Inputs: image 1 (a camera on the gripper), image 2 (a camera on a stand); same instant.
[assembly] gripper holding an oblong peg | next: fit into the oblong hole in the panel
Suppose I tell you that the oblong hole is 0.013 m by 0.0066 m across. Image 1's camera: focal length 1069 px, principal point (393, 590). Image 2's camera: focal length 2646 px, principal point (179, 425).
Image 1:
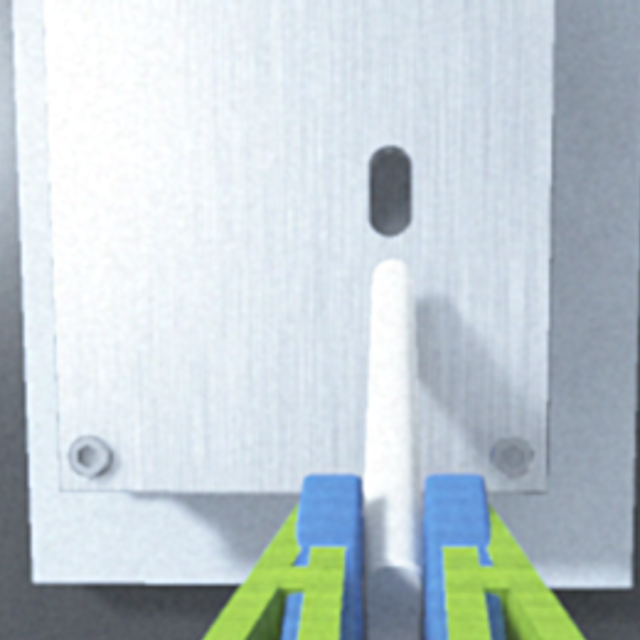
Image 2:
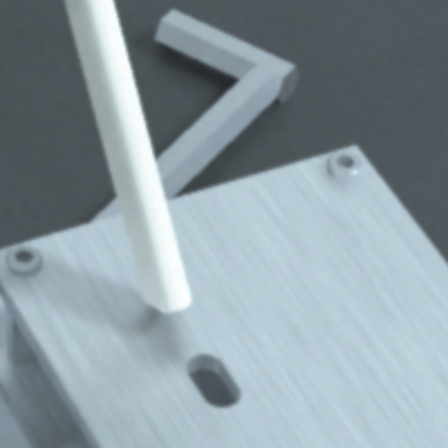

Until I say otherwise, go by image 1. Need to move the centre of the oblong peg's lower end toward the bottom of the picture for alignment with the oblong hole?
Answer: No
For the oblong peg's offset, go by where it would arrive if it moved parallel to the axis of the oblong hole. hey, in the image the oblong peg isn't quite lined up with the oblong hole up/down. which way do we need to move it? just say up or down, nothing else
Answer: up
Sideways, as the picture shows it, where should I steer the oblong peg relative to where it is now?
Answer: Further left
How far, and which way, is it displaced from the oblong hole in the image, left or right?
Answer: 0.9 mm right
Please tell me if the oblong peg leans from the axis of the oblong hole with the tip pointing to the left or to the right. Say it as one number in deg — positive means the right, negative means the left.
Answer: -4
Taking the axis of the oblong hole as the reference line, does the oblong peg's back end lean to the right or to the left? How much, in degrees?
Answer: 4° right
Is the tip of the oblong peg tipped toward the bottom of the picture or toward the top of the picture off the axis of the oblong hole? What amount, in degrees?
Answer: 31° up
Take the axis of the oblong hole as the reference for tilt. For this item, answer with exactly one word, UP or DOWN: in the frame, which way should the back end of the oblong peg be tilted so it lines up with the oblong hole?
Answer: UP
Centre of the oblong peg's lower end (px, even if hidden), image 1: (393, 300)
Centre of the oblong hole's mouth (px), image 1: (390, 191)
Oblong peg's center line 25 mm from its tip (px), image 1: (393, 378)
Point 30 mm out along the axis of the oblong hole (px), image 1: (370, 124)
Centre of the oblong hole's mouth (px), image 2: (213, 380)
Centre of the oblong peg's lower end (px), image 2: (168, 303)
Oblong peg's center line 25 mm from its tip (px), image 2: (132, 166)
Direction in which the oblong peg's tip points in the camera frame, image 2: [0.24, 0.91, 0.34]
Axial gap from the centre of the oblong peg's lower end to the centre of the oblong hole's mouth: 4.0 mm
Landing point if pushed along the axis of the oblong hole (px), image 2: (167, 319)
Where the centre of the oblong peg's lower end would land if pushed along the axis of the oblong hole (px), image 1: (395, 304)
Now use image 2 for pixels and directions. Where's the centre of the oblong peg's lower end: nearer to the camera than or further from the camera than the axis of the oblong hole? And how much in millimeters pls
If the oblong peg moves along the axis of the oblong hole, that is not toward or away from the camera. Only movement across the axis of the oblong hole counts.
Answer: 13.8 mm further
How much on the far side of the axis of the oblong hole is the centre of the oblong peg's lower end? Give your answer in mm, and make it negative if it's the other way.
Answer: 13.8
